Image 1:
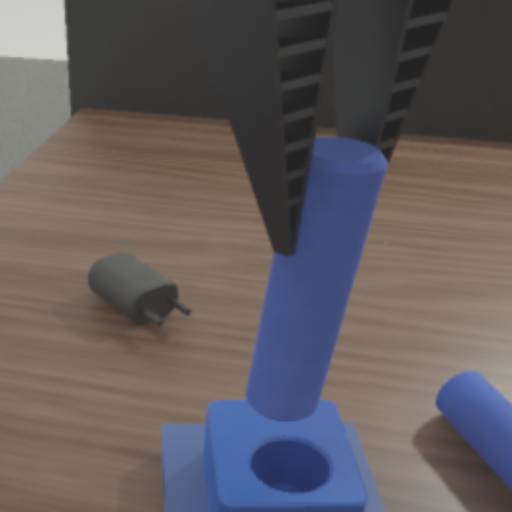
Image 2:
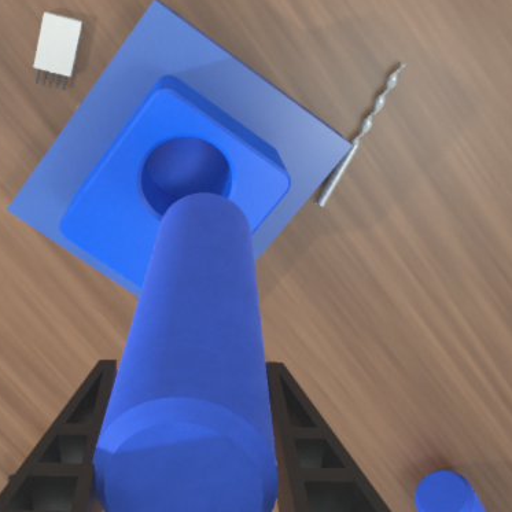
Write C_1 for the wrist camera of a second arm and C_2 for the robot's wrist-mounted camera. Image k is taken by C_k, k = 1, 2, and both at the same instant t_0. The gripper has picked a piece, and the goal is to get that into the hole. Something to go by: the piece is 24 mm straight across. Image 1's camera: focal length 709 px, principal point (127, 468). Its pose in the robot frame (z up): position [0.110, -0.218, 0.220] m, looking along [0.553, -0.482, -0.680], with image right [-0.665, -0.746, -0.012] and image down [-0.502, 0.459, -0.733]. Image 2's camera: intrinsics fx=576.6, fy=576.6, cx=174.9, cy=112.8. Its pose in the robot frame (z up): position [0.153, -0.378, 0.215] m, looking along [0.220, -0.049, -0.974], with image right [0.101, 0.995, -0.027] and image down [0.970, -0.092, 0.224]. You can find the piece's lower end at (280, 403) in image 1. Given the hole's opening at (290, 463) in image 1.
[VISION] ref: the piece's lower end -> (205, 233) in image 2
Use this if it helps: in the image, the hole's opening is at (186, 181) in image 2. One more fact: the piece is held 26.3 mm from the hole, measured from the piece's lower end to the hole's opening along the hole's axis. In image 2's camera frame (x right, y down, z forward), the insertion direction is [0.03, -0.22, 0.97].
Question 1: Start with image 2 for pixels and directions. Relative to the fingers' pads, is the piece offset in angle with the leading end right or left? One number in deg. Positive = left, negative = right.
-3
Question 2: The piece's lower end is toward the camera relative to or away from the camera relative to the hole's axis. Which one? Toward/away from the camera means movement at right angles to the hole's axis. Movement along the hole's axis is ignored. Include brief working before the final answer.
Image 2: leading end at (205, 233), hole at (186, 181)
Image 1: leading end at (280, 403), hole at (290, 463)
Let g be the gap along the axis, d the offset away from image 2's camera, and s the offset to the right in image 2
s ≈ 5.0 mm
In image 2 it looks 13.4 mm out along the axis: 0.34 g + 0.94 d - 0.04 s = 13.4
In image 1 it looks 19.0 mm out along the axis: 0.75 g + 0.39 d - 0.53 s = 19.0
Solving: g = 26.3 mm, d = 5.0 mm
Final answer: Away
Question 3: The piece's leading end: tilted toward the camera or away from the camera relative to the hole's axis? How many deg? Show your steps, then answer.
If it were straight, the piece would be seen about 25° from end-on
It's seen about 23° from end-on
Its back end leans 25 - 23 = 2° toward the camera, so its leading end points away from the camera
Final answer: Away, 2 deg
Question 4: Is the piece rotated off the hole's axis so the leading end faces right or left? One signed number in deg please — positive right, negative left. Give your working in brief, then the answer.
Leading end at (205, 233)
50 mm back along its center line: (195, 346)
If it were straight, that would be at (211, 353)
The difference has a component of 16.2 px left
At about 5.63 px/mm, that's 16.2 / 5.63 = 2.9 mm
Its back end leans asin(2.9 / 50) = 3° that way, so its leading end points right
Final answer: 3
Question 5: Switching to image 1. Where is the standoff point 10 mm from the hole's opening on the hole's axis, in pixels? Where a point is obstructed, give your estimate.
(294, 441)
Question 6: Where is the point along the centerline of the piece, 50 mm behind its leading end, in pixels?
(314, 262)
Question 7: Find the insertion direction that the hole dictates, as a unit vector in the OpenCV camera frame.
[0.01, 0.73, 0.68]
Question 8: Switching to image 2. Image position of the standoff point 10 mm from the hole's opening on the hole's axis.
(186, 193)
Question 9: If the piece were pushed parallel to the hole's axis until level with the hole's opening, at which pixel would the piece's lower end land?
(203, 197)
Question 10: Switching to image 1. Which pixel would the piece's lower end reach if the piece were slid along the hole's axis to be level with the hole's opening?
(270, 461)
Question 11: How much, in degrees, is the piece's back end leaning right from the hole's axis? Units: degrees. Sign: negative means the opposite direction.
3
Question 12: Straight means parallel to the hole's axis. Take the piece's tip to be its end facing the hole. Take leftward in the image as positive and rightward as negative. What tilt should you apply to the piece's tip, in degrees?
-3°
